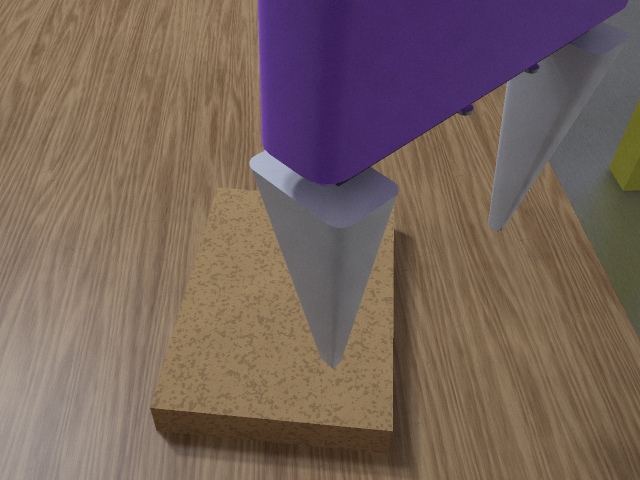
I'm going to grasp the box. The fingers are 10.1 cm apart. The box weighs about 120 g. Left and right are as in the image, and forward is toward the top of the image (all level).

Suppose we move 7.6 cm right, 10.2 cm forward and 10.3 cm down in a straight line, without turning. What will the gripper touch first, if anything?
Nothing
